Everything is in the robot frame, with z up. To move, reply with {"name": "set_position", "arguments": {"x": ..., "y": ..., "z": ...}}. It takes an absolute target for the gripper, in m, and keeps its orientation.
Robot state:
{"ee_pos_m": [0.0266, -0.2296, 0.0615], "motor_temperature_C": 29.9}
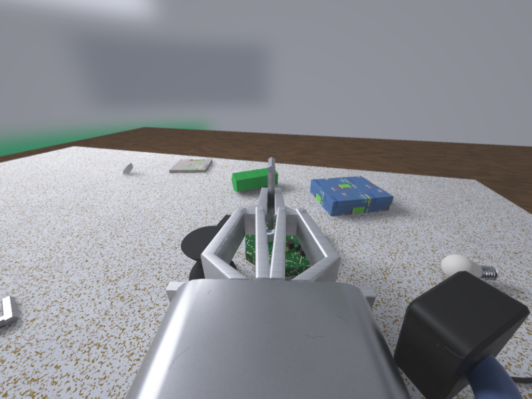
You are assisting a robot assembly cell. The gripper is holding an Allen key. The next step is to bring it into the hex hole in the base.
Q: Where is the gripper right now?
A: [0.0266, -0.2296, 0.0615]
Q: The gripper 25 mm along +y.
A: {"name": "set_position", "arguments": {"x": 0.0266, "y": -0.2046, "z": 0.0615}}
